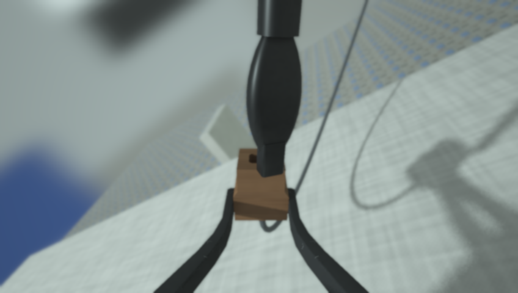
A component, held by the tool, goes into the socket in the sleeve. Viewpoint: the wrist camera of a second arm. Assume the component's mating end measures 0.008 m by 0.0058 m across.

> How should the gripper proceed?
Tilt the component's back end 2° nearer to the camera, pivoting on its tip. Turn it 22° clockwise, as seen from its back end. Move the component 3.2 mm to the left and 11.1 mm further from the camera. Then guide it straight in.
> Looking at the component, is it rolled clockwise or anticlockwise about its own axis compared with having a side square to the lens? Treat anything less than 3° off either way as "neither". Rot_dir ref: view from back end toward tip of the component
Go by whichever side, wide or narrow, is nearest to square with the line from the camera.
Anticlockwise
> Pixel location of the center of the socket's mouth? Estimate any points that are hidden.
(261, 158)
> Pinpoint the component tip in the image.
(269, 171)
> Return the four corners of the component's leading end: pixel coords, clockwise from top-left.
(255, 169), (277, 165), (284, 174), (262, 178)
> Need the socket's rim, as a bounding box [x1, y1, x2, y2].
[248, 153, 273, 163]
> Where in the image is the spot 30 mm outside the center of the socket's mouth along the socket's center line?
(261, 77)
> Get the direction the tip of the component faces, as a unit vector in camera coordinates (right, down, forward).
[-0.03, 0.90, 0.44]
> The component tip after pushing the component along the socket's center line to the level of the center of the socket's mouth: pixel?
(269, 175)
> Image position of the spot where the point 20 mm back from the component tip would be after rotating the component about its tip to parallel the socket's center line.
(271, 115)
